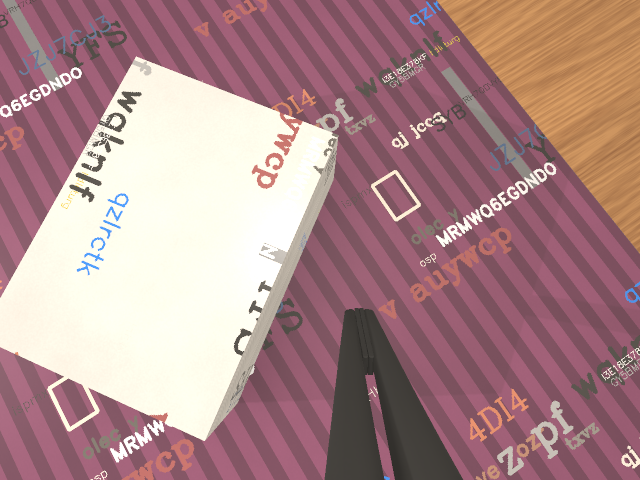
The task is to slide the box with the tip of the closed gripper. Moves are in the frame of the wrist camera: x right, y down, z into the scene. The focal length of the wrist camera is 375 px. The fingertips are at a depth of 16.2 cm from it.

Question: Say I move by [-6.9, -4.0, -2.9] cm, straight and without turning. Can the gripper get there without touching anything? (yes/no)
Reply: no

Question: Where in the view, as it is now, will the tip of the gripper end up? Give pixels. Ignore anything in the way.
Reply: [172, 219]

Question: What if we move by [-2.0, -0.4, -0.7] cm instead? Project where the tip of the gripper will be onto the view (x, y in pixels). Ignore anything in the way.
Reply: [311, 309]

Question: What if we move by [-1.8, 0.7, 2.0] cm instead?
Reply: [317, 322]
